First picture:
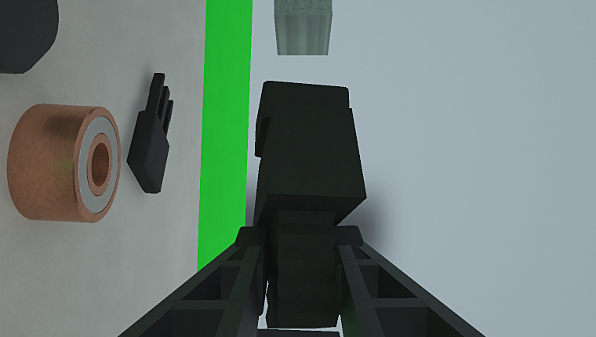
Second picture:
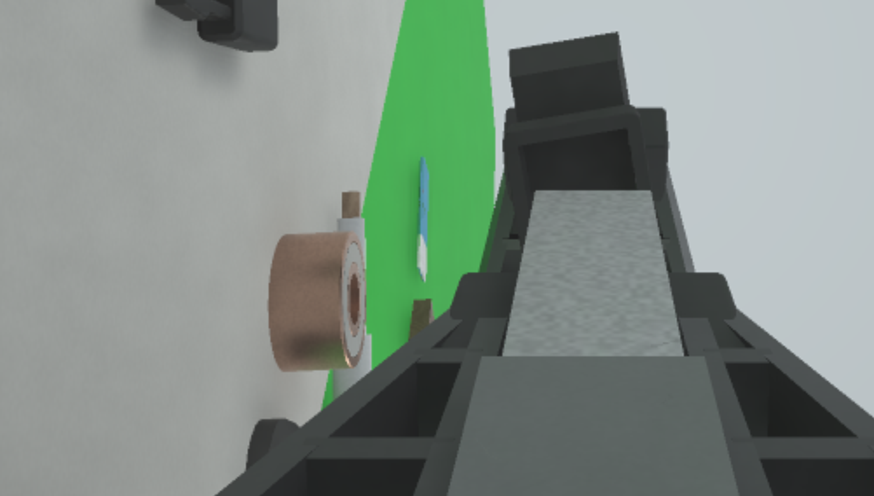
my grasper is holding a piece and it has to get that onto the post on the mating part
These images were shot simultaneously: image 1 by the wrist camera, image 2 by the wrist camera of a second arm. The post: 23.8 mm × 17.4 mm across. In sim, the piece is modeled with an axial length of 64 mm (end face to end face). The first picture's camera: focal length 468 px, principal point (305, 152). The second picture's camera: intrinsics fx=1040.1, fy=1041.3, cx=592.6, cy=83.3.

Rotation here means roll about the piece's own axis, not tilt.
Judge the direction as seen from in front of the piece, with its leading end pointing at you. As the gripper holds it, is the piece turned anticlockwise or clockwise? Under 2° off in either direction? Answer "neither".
Anticlockwise
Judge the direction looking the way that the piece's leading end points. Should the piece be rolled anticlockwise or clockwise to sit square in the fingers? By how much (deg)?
9.4° anticlockwise
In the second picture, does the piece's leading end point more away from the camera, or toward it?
Toward
